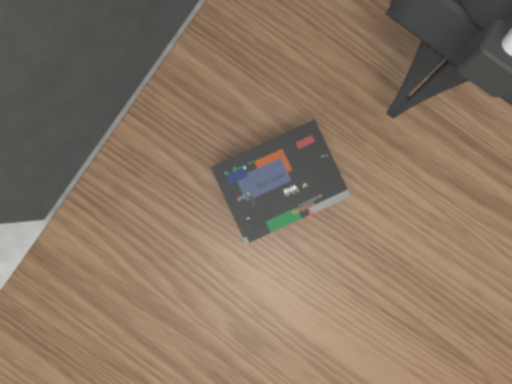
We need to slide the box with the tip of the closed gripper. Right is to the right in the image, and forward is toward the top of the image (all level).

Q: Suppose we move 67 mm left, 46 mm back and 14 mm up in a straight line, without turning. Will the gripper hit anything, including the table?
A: No.
